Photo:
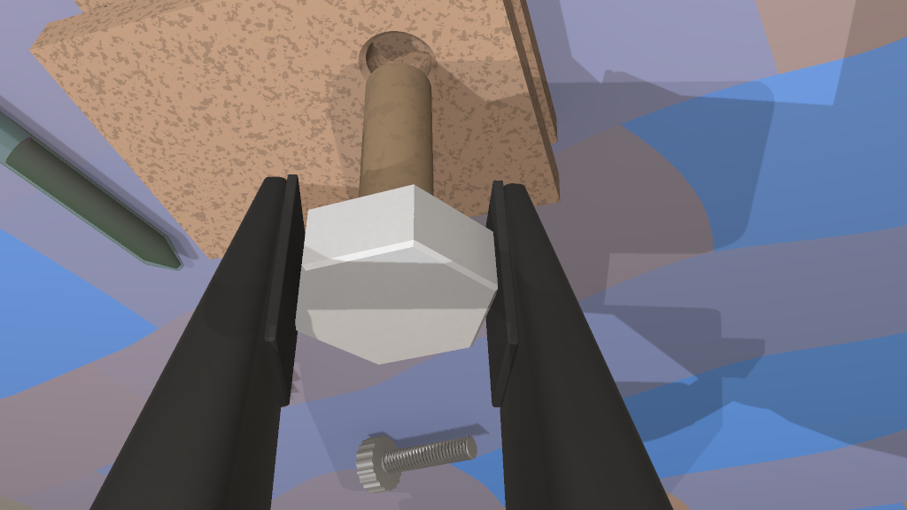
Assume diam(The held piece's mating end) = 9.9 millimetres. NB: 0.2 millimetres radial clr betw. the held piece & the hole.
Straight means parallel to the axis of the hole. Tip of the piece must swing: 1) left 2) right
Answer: 2
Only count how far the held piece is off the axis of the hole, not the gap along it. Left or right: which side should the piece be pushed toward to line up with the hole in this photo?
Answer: left
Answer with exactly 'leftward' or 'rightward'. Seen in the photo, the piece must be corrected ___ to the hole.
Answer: leftward
